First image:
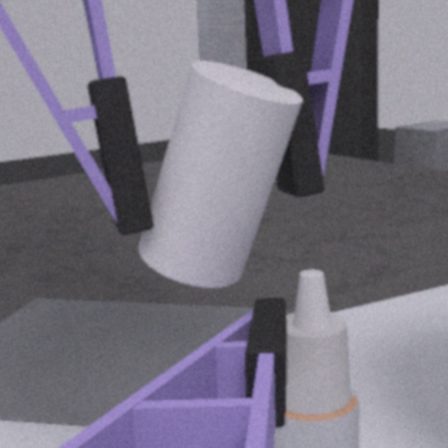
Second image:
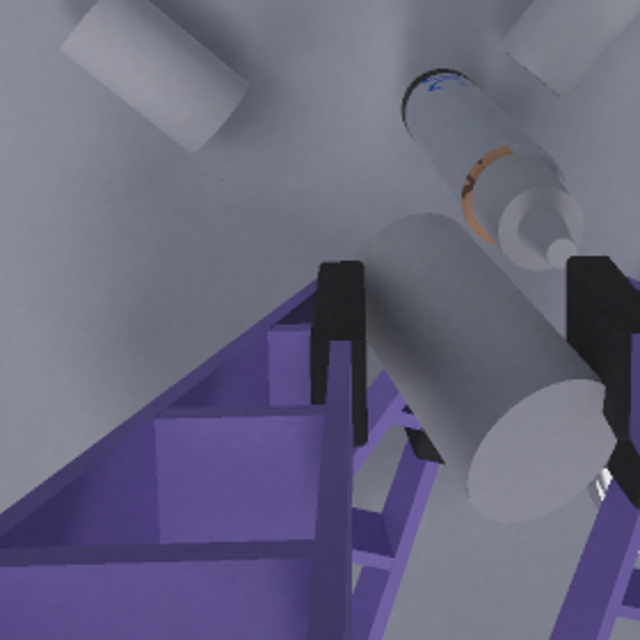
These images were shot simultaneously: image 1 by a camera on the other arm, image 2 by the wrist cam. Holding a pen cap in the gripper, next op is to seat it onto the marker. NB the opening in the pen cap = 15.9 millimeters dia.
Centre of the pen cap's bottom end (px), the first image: x=190, y=259
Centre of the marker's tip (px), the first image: x=311, y=273
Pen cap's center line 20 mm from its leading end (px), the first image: x=223, y=158
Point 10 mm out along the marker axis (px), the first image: x=310, y=222
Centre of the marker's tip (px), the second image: x=562, y=253
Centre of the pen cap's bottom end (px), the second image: x=408, y=273
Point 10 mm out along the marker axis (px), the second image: x=585, y=281
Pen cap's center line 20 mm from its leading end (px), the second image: x=482, y=369
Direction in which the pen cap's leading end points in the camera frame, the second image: [-0.41, -0.41, 0.81]
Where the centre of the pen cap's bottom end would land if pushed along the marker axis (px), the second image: x=402, y=258
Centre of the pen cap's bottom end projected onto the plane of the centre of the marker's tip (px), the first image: x=192, y=288
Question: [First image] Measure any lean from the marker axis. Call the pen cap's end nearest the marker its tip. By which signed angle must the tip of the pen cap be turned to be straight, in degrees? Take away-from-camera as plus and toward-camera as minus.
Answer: -9°
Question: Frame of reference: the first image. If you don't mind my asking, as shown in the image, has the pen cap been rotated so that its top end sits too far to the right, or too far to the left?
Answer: Its top end sits 19° too far to the right.
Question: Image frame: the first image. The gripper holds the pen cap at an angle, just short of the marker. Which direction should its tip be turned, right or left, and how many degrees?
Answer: Right, 19 degrees
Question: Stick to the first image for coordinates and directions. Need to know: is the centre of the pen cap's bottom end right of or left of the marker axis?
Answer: Left
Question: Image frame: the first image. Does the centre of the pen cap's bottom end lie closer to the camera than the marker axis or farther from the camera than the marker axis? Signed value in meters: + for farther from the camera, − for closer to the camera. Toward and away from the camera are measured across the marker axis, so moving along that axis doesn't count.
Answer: -0.005
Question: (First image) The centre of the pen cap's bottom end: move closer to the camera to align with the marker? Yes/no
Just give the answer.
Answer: No
